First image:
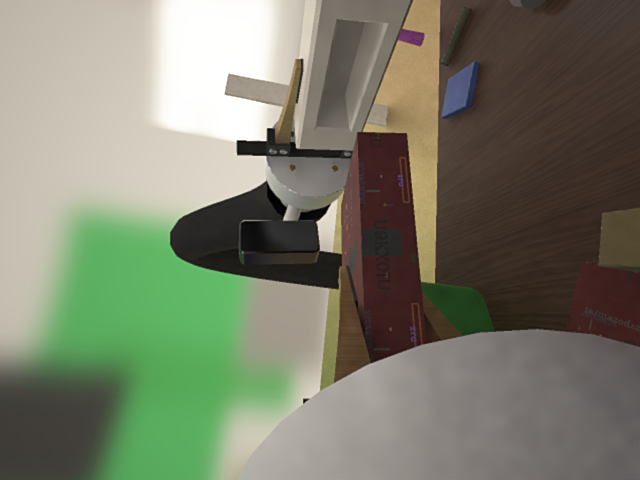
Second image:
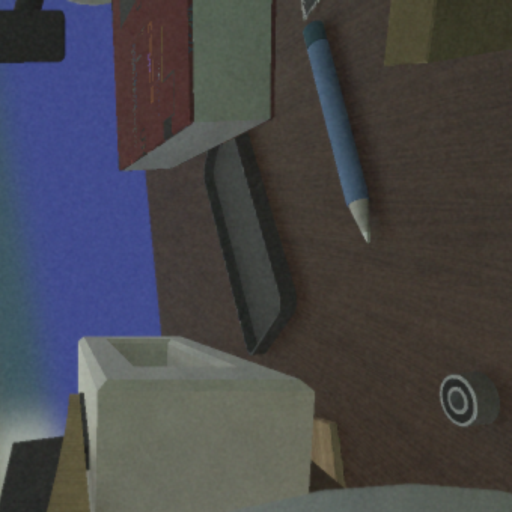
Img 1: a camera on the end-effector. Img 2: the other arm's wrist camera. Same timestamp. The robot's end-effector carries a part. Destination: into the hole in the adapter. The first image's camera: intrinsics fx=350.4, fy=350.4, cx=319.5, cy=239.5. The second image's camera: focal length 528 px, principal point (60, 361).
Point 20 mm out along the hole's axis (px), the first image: (349, 116)
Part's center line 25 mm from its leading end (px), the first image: (370, 227)
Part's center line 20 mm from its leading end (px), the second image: (178, 68)
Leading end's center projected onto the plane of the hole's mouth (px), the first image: (354, 87)
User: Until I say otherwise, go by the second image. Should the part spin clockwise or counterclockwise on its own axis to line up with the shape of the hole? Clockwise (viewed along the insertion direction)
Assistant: Clockwise
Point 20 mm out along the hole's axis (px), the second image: (158, 277)
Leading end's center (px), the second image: (179, 150)
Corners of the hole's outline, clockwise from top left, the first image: (339, 21), (384, 25), (349, 130), (317, 128)
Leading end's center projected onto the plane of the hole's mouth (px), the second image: (174, 349)
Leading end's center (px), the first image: (367, 175)
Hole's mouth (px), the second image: (156, 349)
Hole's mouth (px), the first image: (345, 85)
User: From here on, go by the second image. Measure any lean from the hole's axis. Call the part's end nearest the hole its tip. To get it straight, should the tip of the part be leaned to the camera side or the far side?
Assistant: Lean it 5° to the camera side.
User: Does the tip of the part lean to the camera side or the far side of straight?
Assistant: It leans to the far side, by 5°.
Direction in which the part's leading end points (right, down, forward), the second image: [0.07, 0.98, 0.20]
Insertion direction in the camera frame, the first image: [-0.08, -0.92, 0.39]
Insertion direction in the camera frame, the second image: [0.00, 0.99, 0.13]
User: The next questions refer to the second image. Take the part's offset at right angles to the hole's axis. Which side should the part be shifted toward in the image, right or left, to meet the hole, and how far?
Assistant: Left, 4.9 mm
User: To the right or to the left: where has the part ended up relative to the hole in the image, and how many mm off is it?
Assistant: To the right, 4.9 mm
